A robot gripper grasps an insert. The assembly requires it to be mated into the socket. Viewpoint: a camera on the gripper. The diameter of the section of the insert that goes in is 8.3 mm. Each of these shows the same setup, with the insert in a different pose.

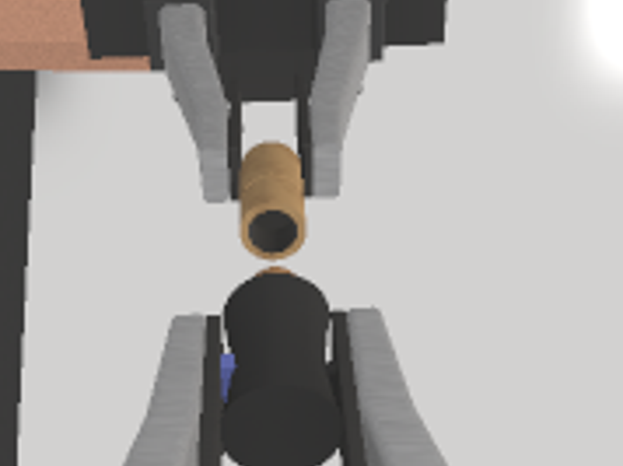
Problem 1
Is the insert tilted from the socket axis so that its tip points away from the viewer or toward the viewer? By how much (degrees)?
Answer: 0°
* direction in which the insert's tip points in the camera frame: [-0.01, -0.63, 0.77]
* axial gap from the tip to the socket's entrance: 16.9 mm

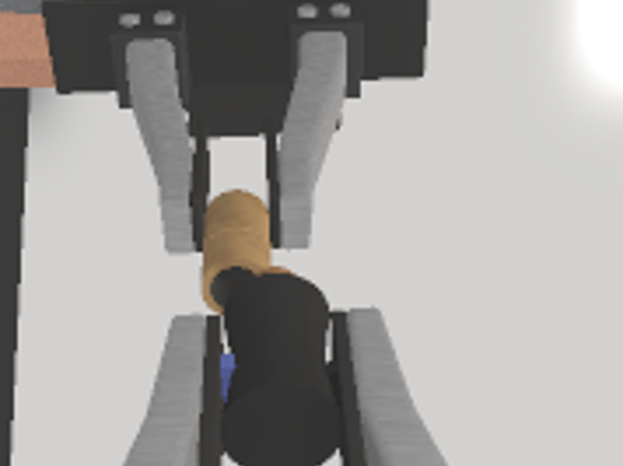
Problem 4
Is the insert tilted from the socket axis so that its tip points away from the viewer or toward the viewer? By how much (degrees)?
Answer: toward, 1°
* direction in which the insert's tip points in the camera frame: [-0.01, -0.63, 0.77]
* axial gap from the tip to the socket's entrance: 2.8 mm

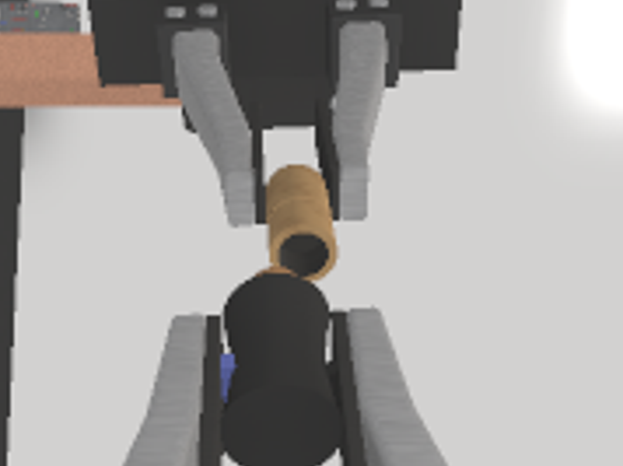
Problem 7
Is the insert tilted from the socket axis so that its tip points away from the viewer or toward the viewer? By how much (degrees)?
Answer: toward, 2°
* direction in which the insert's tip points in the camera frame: [-0.01, -0.63, 0.77]
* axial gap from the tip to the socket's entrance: 11.2 mm

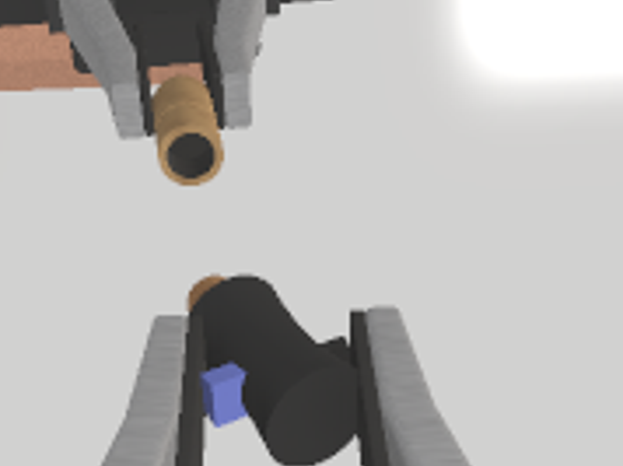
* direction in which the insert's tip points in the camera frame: [-0.48, -0.53, 0.70]
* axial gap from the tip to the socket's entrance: 30.1 mm

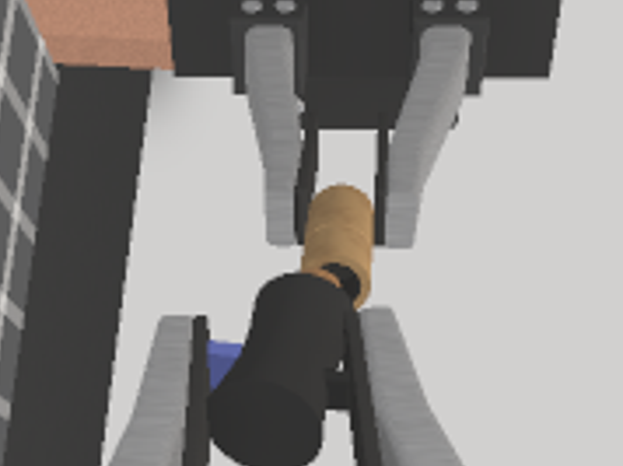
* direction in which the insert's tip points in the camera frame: [0.26, -0.61, 0.75]
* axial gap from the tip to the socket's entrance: 1.5 mm

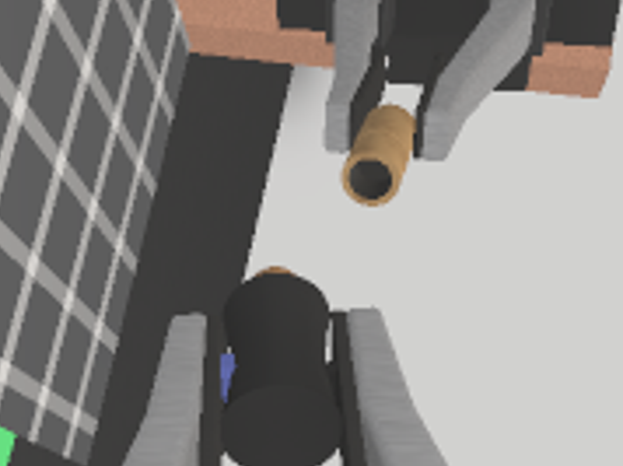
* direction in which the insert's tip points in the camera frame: [-0.01, -0.63, 0.77]
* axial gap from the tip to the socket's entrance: 43.8 mm

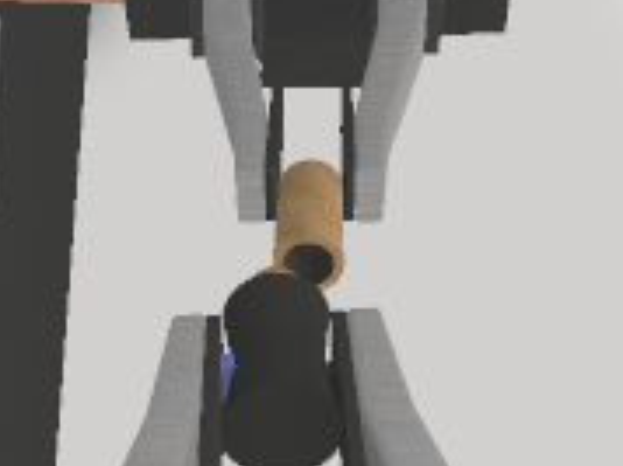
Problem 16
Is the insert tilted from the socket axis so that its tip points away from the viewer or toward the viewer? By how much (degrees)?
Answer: away, 4°
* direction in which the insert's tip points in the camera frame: [-0.01, -0.63, 0.77]
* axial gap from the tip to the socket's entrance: 5.9 mm

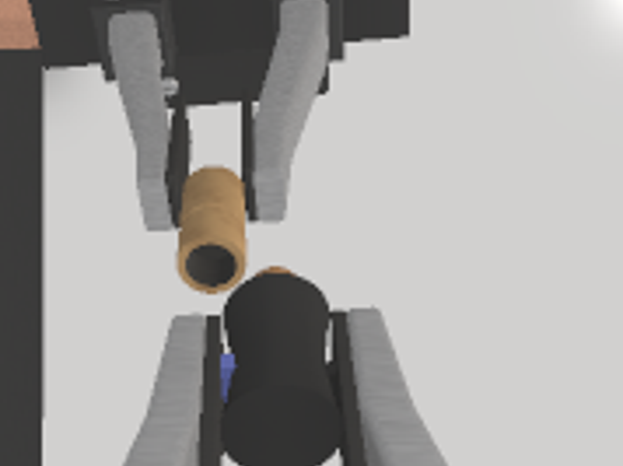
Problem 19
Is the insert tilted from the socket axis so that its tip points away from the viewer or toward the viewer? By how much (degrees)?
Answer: away, 2°
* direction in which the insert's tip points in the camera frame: [-0.01, -0.63, 0.77]
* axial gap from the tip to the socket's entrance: 8.7 mm
